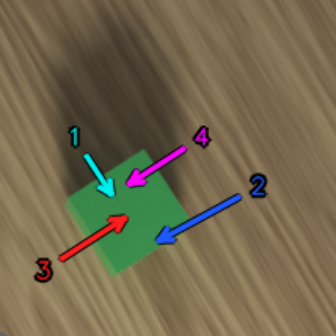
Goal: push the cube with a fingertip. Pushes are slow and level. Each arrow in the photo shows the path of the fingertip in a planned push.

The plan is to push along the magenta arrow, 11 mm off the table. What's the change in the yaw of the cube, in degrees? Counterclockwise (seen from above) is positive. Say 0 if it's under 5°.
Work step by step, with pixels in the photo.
The push goes from (183, 148) to (129, 183).
In the photo, it goes mostly left.
The center of mass is at (127, 215).
The push's line passes above the center of mass.
Pushing left, above the center of mass, turns it counterclockwise.
Answer: 25
